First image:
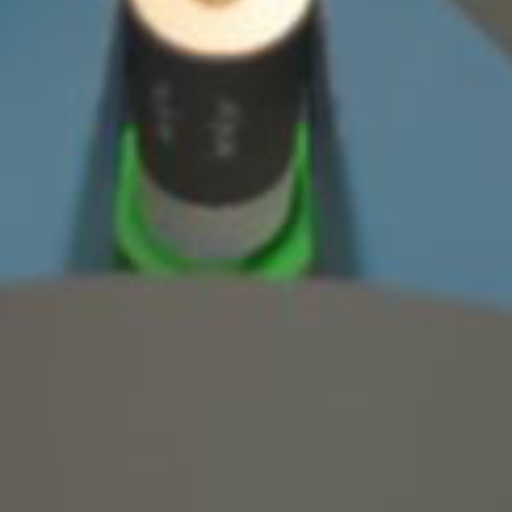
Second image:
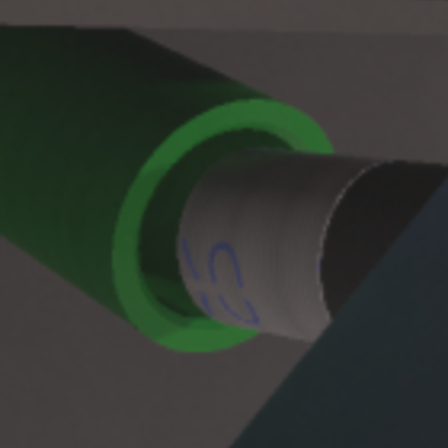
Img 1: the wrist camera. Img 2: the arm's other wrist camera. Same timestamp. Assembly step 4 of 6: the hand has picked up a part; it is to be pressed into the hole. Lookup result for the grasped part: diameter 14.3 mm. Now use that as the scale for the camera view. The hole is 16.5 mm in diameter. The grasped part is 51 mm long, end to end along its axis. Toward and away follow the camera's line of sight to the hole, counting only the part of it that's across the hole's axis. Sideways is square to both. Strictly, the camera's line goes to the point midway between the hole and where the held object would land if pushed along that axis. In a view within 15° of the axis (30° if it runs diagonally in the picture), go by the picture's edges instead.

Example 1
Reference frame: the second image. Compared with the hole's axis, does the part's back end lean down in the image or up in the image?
Up
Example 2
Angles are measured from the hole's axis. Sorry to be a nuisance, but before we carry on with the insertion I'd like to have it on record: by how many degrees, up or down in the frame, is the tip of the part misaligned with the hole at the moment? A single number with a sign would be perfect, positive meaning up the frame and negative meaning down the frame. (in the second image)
-14°
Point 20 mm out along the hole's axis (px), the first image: (256,165)
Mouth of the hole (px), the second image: (234,227)
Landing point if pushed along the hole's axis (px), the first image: (208,197)
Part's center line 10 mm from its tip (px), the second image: (336,248)
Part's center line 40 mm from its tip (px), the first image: (218,28)
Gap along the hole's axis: 3.3 mm
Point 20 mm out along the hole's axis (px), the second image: (392,318)
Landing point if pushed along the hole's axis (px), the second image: (224,222)
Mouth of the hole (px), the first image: (219,193)
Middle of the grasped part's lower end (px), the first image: (214,193)
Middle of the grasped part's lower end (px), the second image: (248,236)
